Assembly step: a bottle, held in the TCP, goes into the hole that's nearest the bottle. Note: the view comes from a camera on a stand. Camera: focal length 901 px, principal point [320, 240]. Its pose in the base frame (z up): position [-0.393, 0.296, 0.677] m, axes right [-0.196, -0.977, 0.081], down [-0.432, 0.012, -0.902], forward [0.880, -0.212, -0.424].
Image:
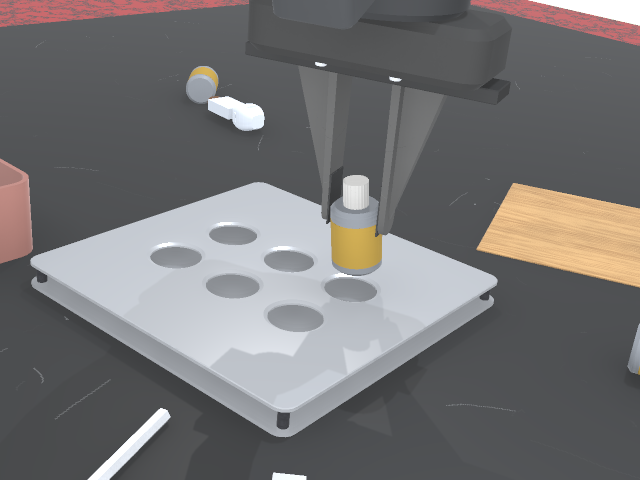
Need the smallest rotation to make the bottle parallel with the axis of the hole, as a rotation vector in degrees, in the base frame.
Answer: [7, 3, 0]
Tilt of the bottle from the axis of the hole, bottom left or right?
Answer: right
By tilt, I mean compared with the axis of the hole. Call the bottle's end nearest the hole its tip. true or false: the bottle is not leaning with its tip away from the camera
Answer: false
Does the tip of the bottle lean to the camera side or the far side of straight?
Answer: It leans to the far side, by 5°.
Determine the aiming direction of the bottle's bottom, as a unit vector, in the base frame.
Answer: [0.05, -0.12, -0.99]
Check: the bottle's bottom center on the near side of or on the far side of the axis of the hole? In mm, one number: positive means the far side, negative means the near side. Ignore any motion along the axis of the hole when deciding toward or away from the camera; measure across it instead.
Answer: 2
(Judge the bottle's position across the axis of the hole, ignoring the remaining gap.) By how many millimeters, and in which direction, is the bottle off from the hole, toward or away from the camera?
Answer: 2 mm away from the camera
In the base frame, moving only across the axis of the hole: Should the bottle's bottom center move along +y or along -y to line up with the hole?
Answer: +y
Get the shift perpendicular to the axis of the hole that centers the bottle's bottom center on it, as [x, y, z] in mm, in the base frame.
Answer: [-1.2, 2.2, 0.0]
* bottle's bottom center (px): [356, 265]
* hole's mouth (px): [350, 287]
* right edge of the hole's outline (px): [377, 290]
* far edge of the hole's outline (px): [352, 275]
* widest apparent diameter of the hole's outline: 53 px
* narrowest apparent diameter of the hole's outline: 25 px
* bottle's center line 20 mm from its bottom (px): [356, 228]
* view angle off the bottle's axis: 59°
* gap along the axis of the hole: 11 mm
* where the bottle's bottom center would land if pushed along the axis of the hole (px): [354, 286]
